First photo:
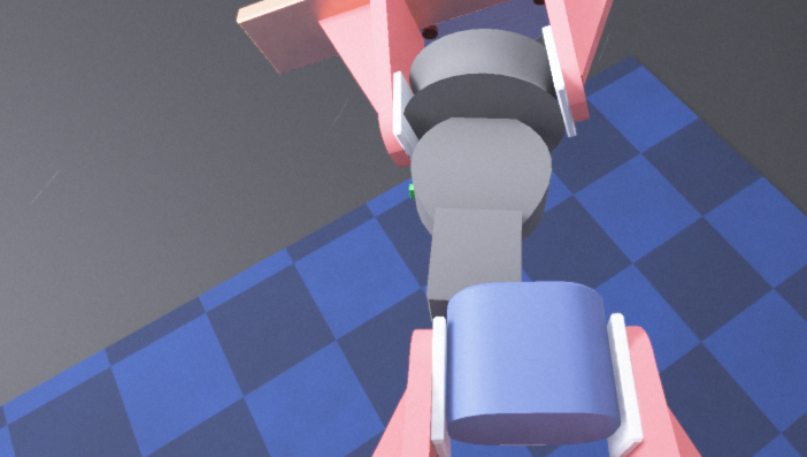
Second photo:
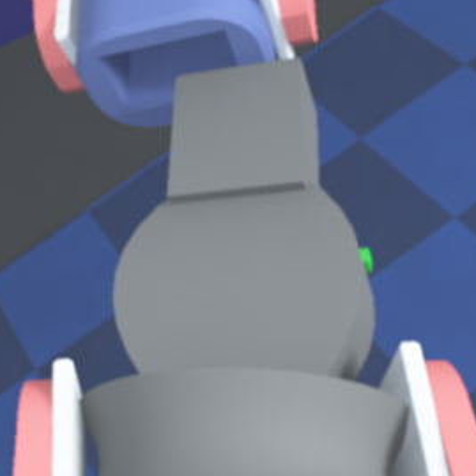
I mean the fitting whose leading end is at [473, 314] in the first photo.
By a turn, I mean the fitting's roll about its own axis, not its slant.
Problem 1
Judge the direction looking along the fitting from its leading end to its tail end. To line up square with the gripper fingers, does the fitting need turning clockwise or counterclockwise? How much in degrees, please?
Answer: 17 degrees counterclockwise
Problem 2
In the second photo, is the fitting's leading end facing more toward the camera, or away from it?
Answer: away
